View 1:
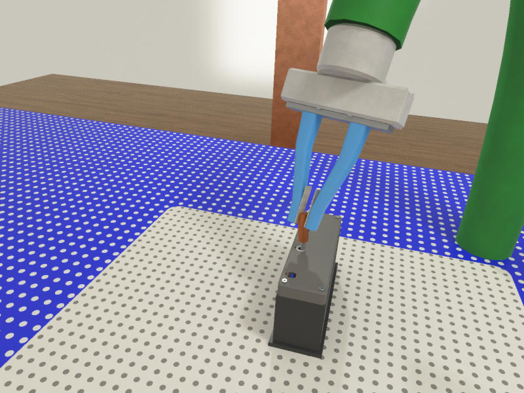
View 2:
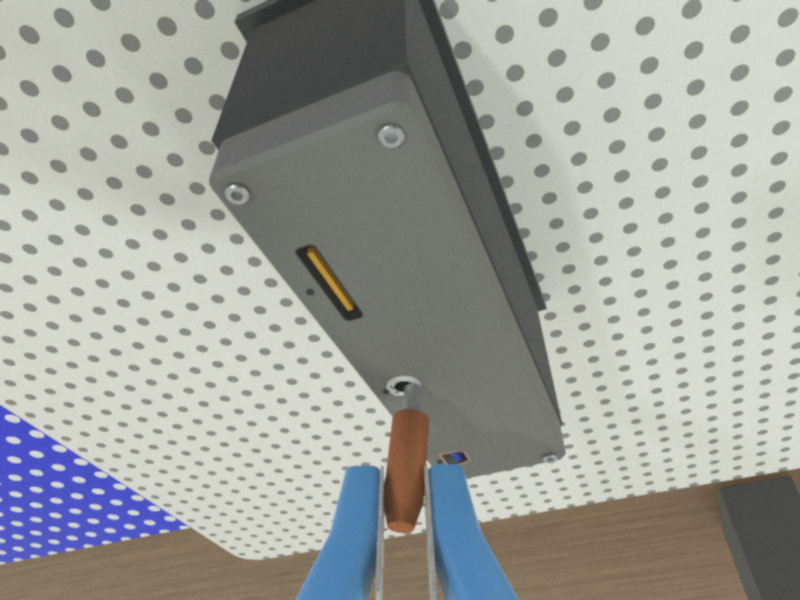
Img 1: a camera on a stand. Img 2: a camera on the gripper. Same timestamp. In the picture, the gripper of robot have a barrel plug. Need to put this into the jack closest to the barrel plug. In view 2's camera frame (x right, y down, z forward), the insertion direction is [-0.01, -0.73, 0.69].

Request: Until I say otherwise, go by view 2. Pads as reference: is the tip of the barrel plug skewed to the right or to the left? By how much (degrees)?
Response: right, 6°

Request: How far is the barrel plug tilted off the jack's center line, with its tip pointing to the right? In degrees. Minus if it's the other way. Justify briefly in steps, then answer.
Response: Tip at (413, 387)
30 mm back along its center line: (404, 482)
If it were straight, that would be at (416, 482)
The difference has a component of 11.7 px to the left
At about 3.85 px/mm, that's 11.7 / 3.85 = 3.0 mm
Its tail end leans asin(3.0 / 30) = 6° that way, so its tip points to the right
=> 6
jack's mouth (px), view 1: (300, 248)
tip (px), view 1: (303, 249)
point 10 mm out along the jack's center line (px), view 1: (301, 240)
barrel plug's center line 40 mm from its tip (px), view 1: (303, 215)
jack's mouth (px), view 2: (403, 386)
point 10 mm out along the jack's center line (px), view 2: (404, 415)
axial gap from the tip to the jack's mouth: 0.3 mm
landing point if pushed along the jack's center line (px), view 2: (413, 386)
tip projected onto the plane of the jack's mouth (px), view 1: (303, 249)

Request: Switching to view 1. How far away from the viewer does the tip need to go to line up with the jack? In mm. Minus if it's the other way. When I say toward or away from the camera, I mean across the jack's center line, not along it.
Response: 1.4

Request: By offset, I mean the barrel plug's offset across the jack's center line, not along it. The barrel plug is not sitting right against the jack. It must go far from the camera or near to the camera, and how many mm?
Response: Far from the camera, by 1.4 mm.
